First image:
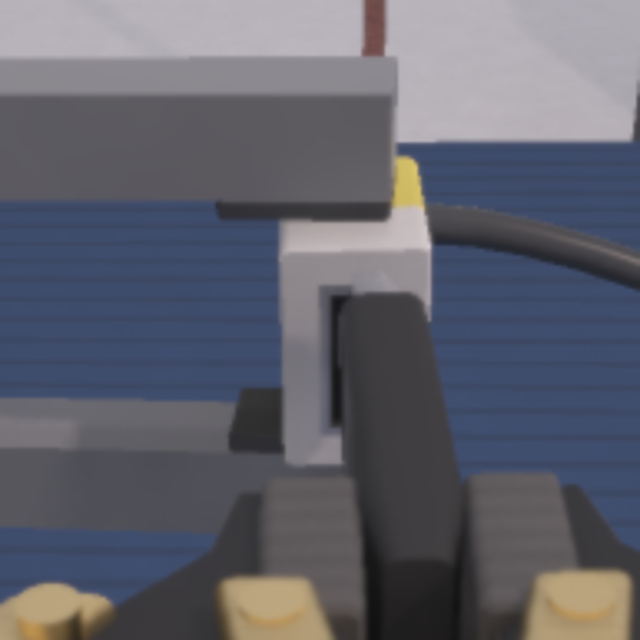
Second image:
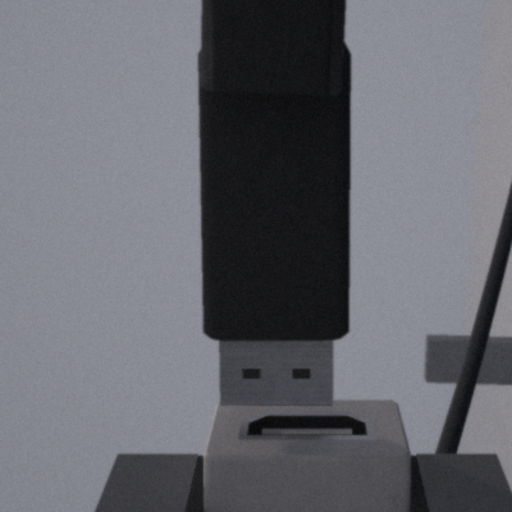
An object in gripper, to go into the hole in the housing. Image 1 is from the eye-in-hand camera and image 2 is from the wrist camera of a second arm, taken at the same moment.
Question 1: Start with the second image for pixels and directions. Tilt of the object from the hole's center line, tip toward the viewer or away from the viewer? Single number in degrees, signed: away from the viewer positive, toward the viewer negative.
-1

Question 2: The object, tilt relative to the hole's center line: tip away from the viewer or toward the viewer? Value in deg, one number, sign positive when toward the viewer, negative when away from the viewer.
1

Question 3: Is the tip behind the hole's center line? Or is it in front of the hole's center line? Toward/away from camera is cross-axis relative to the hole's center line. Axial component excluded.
Behind

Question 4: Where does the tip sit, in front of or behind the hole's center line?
Behind

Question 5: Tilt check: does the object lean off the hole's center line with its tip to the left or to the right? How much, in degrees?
0°
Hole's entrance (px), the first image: [355, 361]
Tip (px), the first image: [376, 337]
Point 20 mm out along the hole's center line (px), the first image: [361, 460]
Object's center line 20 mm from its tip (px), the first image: [390, 436]
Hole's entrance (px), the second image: [307, 425]
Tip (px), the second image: [277, 398]
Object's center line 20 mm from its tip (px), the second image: [276, 244]
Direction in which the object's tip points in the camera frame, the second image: [0.00, 0.99, 0.13]
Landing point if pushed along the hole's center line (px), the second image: [277, 417]
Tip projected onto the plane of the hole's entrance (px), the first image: [375, 326]

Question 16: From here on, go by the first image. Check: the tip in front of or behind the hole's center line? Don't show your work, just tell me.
In front

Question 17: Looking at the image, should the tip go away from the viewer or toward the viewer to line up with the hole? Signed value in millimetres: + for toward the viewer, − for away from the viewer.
-3.6
